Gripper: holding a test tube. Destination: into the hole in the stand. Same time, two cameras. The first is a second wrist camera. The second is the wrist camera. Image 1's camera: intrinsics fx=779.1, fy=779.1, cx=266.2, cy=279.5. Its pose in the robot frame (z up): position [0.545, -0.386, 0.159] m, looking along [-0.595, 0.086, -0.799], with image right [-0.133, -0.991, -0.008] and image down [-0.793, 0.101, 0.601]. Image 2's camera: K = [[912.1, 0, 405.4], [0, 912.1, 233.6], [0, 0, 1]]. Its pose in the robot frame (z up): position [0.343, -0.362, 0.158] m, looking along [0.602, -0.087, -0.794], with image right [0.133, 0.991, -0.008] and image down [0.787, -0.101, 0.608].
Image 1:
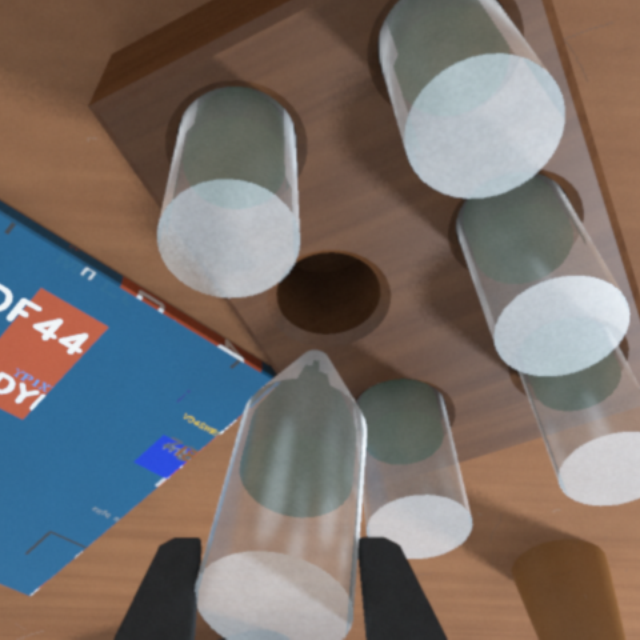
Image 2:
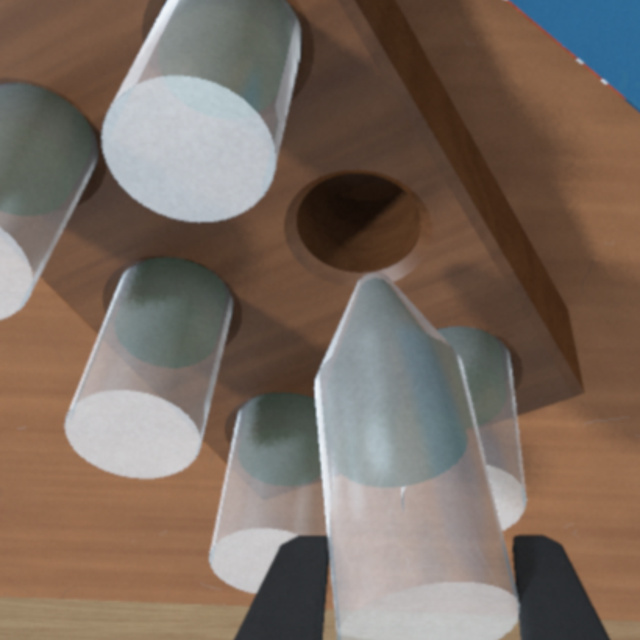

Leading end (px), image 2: (374, 284)
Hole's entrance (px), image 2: (358, 231)
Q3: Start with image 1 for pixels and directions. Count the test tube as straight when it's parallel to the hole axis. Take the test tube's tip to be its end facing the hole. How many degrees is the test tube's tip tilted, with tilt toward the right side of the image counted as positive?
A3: 8°
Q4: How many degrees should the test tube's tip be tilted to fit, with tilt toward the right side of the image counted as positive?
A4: -8°
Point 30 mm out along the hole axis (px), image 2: (348, 350)
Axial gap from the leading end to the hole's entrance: 0.0169 m
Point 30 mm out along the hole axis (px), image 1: (337, 402)
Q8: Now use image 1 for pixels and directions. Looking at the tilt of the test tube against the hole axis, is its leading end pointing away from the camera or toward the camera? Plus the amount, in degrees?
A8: Away, 7°
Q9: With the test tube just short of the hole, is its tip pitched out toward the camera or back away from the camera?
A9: Back away from the camera
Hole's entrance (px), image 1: (328, 300)
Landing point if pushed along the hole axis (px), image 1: (312, 307)
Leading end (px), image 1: (315, 361)
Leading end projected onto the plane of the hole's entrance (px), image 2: (377, 222)
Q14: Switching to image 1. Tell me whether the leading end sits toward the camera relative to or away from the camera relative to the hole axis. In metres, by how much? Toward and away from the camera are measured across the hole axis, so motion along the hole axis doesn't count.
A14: Away, 0.0016 m
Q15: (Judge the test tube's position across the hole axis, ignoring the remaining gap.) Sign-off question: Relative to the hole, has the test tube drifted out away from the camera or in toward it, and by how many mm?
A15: Out away from the camera, 1.6 mm
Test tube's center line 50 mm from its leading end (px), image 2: (421, 574)
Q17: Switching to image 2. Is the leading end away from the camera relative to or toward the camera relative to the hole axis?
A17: Toward
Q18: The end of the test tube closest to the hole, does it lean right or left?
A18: It leans left.
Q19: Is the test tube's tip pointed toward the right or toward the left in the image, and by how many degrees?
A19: Toward the left, 9°
